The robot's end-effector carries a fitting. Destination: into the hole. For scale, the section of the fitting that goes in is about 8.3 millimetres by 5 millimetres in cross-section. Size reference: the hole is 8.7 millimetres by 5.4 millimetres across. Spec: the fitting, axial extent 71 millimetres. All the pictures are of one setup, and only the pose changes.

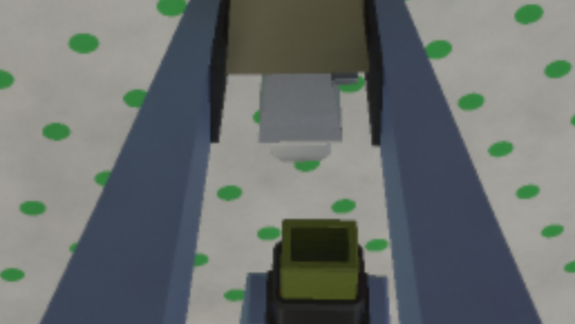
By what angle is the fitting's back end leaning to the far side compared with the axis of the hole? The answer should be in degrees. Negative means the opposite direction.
3
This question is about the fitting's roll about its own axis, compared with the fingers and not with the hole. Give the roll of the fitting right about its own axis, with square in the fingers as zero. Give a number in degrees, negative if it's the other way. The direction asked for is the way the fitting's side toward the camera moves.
1
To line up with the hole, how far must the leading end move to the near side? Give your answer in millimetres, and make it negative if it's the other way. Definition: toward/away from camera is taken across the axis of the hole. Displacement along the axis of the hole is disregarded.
3.2
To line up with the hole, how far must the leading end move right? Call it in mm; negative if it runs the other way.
3.2
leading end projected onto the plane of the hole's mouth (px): (299, 222)

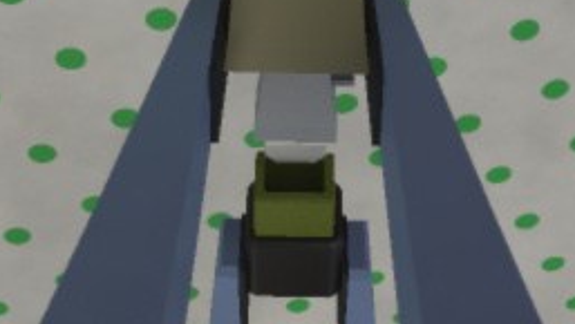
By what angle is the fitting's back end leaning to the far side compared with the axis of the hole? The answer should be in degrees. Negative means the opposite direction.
0
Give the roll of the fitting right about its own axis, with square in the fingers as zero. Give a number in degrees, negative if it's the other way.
0
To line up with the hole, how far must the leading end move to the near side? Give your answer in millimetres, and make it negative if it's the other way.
0.0
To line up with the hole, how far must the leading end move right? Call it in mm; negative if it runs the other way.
0.0
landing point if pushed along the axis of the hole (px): (294, 174)

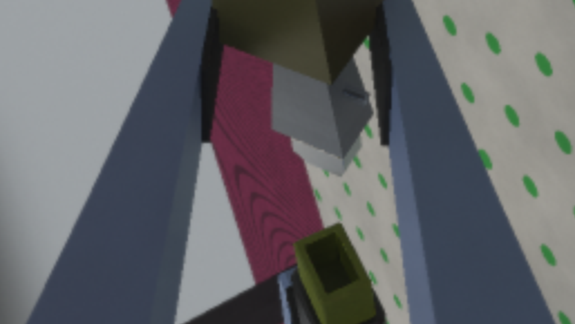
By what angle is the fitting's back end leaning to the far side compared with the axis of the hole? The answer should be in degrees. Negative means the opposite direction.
3
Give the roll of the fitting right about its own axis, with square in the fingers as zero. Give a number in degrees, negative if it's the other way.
-32
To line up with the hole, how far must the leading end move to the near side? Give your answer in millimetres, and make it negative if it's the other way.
0.5
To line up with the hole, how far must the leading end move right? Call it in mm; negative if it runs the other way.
-2.1
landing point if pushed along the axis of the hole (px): (344, 256)

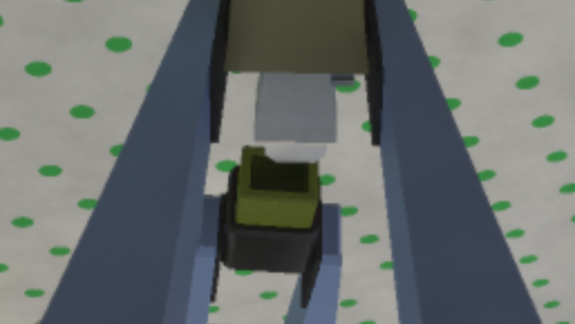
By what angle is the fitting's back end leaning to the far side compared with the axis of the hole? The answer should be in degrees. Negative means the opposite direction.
8
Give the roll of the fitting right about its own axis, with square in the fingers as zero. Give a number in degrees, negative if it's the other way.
0
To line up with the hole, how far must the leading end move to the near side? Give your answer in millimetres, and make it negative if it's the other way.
-0.9
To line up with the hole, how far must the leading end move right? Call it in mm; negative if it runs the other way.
-1.5
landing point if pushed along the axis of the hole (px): (288, 181)

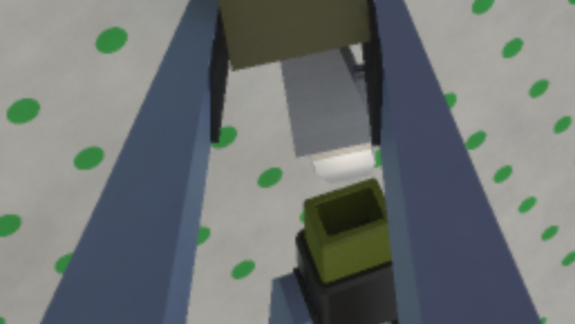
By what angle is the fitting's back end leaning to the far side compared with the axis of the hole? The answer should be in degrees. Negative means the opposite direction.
9
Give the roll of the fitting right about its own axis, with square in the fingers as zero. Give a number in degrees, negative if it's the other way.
2
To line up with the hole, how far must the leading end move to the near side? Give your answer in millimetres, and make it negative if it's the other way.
-1.3
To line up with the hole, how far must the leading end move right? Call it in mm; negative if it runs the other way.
0.0
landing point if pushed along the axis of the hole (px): (349, 218)

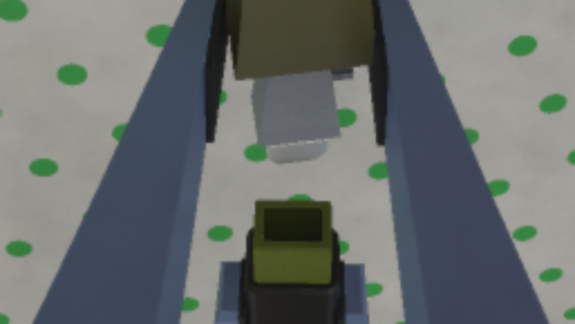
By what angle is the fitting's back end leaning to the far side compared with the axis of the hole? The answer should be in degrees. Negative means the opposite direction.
0
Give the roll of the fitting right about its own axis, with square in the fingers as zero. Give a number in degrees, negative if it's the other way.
10
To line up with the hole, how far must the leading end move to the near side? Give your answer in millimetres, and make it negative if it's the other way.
1.9
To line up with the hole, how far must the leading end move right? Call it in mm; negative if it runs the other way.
-0.1
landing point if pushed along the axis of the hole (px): (293, 211)

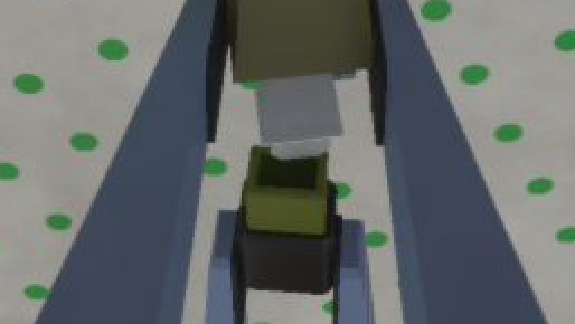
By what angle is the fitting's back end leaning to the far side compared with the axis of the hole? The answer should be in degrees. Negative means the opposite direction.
-2
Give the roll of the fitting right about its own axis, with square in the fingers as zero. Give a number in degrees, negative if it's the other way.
8
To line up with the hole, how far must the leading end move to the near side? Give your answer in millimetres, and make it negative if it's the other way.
-0.1
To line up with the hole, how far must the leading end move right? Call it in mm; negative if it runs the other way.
-1.8
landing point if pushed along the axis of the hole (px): (299, 170)

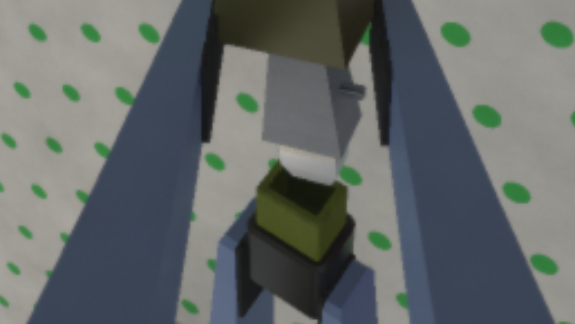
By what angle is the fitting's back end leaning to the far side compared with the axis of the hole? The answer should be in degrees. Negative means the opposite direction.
10
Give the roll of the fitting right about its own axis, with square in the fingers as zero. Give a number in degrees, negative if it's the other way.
-21
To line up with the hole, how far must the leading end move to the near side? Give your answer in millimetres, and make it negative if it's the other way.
-5.7
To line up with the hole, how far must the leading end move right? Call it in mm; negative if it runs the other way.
-2.0
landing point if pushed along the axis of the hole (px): (314, 222)
